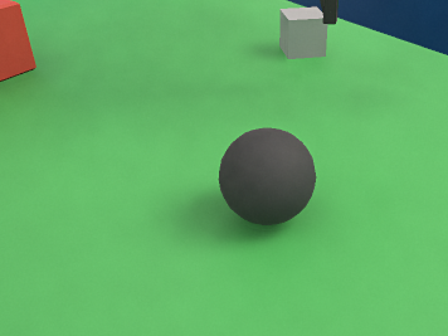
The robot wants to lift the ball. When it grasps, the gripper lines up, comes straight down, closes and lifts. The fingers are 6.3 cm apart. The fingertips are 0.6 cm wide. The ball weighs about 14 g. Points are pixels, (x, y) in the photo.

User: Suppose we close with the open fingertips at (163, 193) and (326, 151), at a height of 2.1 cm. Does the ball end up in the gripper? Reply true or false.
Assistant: true
